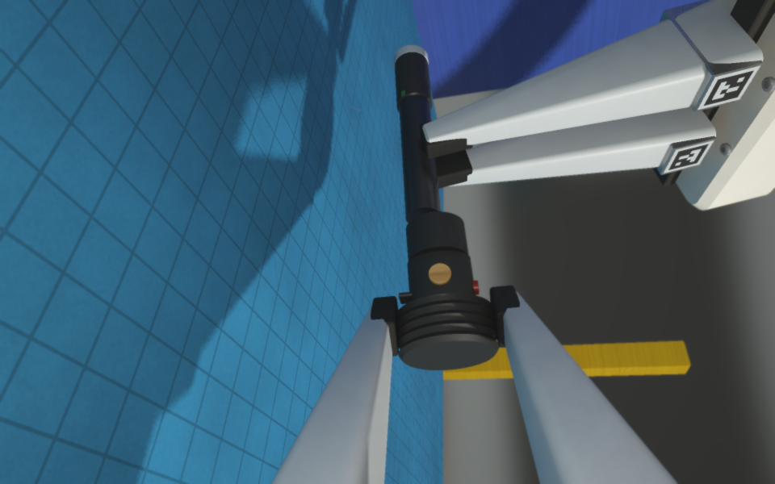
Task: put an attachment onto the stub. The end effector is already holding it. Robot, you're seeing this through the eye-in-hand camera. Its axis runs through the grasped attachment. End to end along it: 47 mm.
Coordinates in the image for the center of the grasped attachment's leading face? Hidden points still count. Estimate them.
(434, 227)

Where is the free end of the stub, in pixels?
(423, 217)

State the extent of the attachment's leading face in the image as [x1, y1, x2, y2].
[405, 211, 464, 242]

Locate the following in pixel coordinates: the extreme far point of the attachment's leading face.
(435, 241)

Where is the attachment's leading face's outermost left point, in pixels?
(405, 230)

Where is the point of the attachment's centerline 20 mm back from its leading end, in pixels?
(440, 278)

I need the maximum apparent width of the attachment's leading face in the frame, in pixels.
59

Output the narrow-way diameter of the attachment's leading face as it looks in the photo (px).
31

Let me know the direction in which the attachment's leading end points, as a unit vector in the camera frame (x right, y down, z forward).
[-0.05, -0.86, 0.51]

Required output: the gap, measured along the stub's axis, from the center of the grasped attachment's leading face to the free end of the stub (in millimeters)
6.9

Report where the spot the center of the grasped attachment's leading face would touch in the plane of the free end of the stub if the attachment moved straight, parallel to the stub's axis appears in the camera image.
(433, 210)

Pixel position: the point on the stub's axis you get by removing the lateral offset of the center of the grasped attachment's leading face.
(424, 233)

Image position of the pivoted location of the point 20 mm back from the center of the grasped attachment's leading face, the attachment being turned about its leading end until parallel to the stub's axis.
(439, 278)

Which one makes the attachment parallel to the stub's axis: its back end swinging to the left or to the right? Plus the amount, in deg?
1° left

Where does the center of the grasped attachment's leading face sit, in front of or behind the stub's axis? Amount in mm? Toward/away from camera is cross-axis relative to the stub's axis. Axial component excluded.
3.7 mm in front

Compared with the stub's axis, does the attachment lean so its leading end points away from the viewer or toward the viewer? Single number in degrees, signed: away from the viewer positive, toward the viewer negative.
1

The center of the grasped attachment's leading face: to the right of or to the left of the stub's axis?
right

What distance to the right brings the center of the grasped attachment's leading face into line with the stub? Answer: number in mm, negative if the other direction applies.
-3.7
